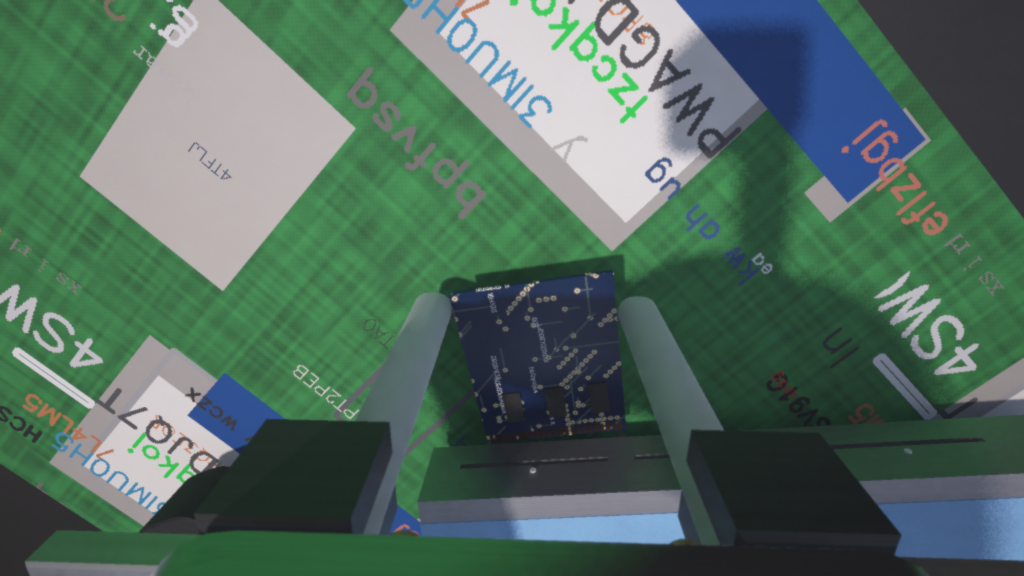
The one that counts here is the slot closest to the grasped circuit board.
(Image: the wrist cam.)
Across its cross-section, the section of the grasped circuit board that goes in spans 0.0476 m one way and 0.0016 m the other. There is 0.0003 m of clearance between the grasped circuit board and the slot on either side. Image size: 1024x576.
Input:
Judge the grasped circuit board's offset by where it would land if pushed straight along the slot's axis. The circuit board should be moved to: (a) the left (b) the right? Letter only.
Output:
a
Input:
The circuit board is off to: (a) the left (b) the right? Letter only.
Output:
b
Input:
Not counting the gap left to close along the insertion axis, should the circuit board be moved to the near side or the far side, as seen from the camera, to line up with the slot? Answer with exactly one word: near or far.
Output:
near
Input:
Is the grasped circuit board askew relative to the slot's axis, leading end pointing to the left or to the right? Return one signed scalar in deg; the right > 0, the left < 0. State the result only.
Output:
3.8
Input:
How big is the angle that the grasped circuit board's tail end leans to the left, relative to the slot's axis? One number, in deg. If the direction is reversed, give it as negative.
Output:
3.8
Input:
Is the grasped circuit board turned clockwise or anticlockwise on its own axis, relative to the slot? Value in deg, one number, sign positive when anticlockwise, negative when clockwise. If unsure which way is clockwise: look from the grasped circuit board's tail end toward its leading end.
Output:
0.5
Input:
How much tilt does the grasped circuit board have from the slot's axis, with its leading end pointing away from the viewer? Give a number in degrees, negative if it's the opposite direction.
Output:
10.6
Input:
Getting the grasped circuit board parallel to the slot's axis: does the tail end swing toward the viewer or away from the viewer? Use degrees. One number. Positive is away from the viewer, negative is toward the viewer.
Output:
10.6
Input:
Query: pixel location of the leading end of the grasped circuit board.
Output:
(556, 435)
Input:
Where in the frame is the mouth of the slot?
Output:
(533, 462)
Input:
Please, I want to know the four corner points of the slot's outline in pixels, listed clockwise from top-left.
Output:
(460, 464), (607, 456), (608, 461), (459, 468)
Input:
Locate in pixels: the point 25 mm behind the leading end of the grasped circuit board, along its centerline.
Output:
(546, 379)
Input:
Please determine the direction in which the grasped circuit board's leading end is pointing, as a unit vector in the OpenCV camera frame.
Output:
[0.17, 0.85, 0.50]
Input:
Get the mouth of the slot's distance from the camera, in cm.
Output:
18.4 cm
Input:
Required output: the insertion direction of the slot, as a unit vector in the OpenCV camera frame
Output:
[0.10, 0.94, 0.34]
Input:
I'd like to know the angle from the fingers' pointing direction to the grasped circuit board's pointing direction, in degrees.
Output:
81.0
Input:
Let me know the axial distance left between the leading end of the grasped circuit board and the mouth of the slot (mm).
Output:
1.6
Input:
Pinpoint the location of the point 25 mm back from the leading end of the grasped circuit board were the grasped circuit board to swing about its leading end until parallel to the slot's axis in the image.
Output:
(550, 370)
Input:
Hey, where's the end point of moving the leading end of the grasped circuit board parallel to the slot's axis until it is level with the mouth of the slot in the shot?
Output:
(556, 439)
